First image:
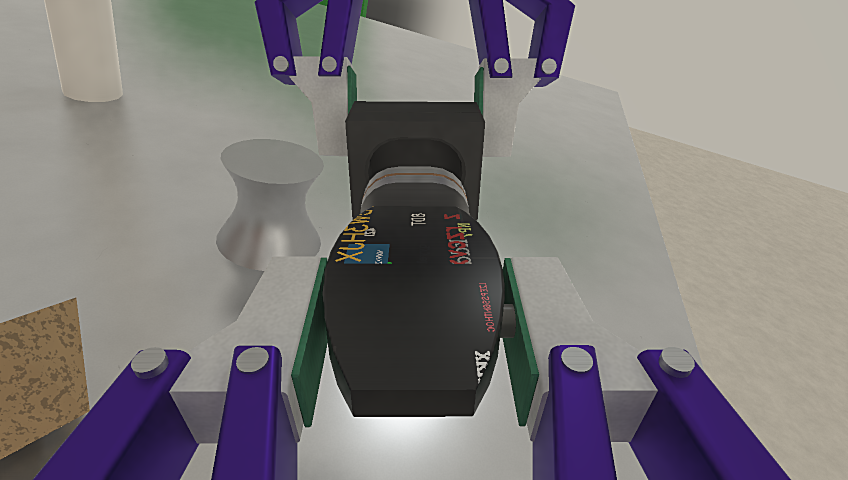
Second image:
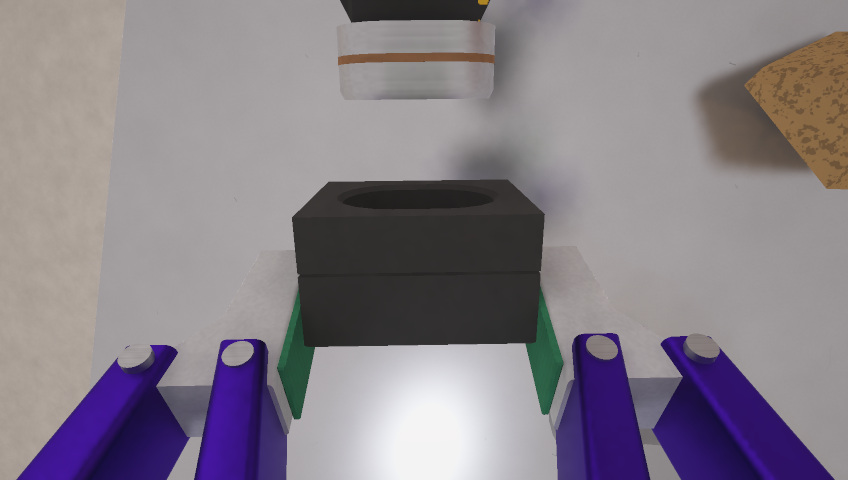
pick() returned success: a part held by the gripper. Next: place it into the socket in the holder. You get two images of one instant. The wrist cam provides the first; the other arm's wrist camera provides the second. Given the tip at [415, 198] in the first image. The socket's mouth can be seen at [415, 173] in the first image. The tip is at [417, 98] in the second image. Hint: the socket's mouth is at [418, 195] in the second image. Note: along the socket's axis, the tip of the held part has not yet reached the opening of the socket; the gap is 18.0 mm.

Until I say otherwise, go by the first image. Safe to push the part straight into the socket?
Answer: Yes. It's lined up and straight, so guide it straight in.
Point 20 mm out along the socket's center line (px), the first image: [415, 201]
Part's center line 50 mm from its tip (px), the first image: [414, 313]
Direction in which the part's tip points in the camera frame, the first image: [-0.01, -0.50, 0.86]
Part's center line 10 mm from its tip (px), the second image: [416, 40]
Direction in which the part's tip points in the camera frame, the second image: [0.01, 0.95, 0.30]
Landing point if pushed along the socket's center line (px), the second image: [418, 195]
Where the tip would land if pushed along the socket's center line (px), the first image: [415, 173]
